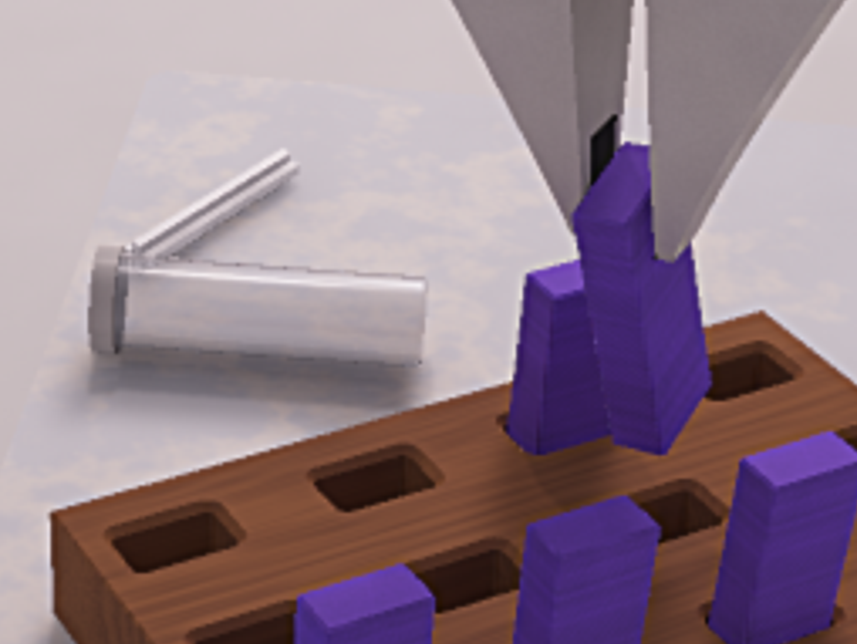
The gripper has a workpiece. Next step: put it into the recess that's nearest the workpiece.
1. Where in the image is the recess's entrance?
(662, 513)

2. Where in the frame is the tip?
(662, 415)

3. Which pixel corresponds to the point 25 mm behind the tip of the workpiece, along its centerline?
(647, 320)

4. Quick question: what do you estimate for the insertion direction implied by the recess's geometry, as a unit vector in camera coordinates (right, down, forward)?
[-0.02, 0.76, 0.65]

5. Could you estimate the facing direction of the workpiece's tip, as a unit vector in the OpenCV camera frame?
[0.25, 0.62, 0.74]

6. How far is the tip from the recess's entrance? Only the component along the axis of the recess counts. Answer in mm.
23 mm

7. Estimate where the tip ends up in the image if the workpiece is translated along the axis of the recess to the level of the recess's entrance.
(646, 512)

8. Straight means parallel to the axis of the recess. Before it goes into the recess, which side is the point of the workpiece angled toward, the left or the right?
It's angled toward the right.

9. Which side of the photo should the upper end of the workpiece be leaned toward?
The right.

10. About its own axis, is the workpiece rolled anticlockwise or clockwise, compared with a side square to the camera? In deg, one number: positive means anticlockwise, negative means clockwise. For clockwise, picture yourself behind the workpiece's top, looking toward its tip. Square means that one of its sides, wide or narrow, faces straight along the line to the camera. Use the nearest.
-33

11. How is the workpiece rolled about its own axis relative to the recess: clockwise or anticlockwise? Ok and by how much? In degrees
29° anticlockwise

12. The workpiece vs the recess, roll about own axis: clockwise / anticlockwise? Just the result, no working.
Anticlockwise

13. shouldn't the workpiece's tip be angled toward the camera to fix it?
yes
